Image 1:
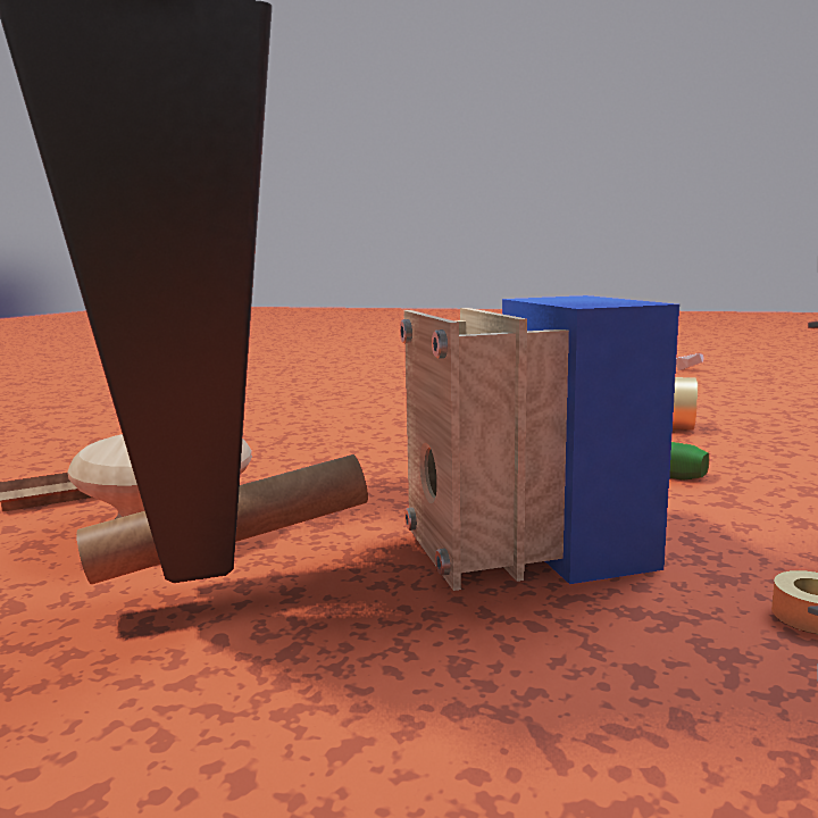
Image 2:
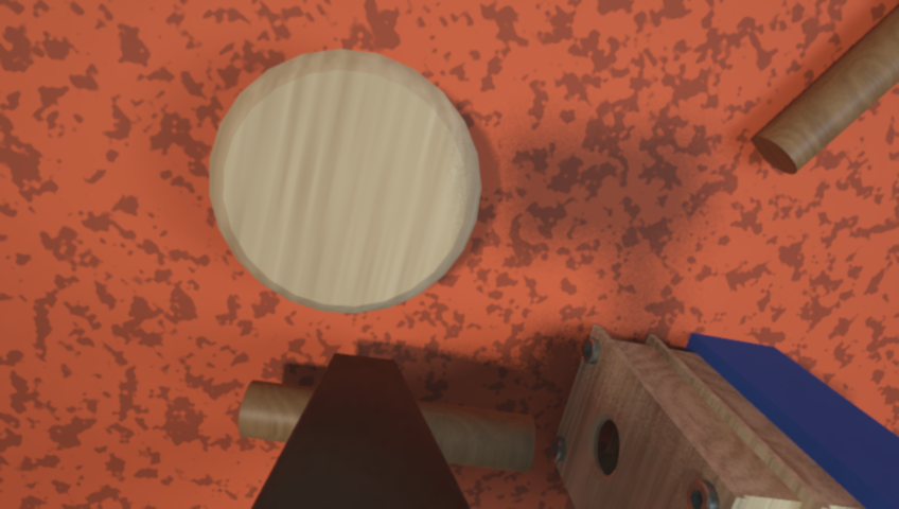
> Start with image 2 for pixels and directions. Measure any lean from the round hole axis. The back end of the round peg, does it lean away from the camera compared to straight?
Yes
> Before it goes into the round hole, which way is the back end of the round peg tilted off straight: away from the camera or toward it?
The back end is tilted 10° away from the camera.
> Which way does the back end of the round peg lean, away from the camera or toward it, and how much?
Away from the camera, 10 degrees.
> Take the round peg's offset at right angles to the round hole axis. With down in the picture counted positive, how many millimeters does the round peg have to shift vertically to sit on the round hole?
-2 mm
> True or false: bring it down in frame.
False
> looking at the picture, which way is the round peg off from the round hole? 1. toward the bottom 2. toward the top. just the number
1
